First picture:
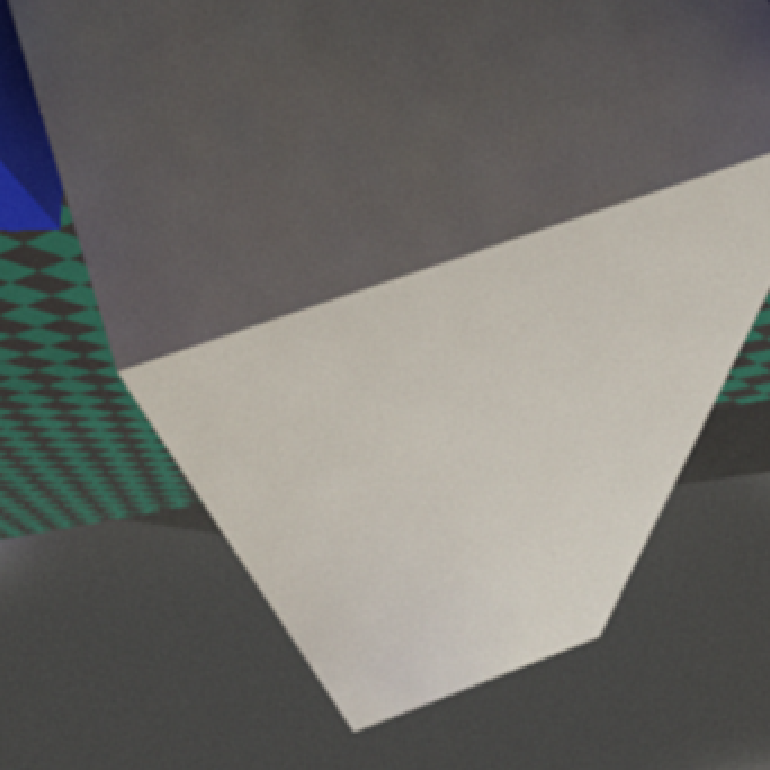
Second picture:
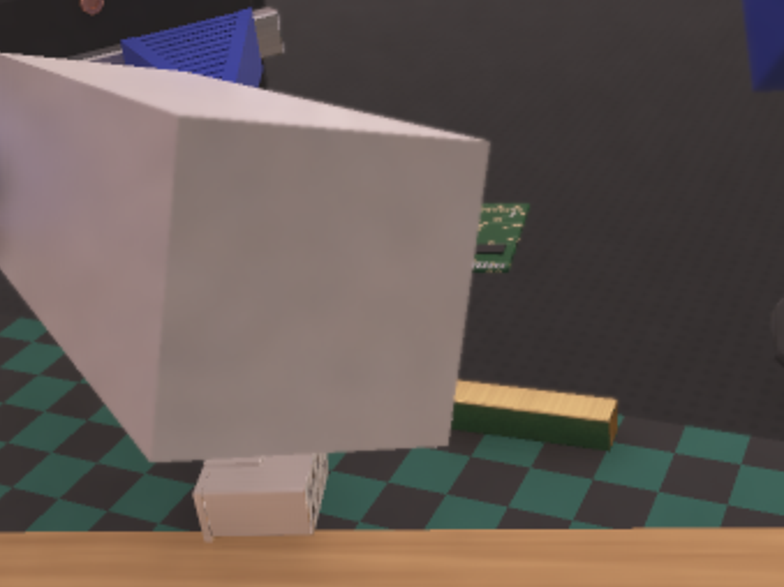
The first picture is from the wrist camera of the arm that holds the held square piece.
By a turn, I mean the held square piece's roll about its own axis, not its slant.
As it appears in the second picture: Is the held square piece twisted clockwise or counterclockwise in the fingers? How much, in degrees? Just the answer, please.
clockwise, 19.7 degrees
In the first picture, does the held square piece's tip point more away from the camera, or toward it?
away
